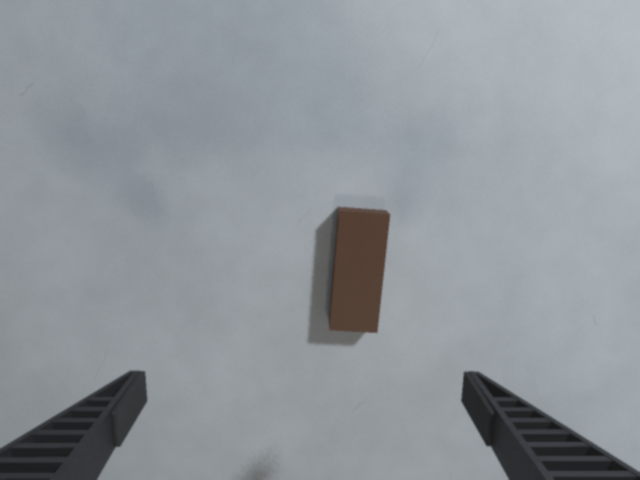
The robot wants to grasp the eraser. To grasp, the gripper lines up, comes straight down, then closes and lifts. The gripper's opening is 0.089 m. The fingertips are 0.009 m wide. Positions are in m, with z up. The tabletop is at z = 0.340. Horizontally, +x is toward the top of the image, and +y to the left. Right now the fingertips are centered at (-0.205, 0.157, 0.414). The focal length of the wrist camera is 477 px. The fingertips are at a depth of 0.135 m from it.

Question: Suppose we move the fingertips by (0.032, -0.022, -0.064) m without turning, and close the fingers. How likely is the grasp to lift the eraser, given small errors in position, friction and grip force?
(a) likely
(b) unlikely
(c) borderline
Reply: c
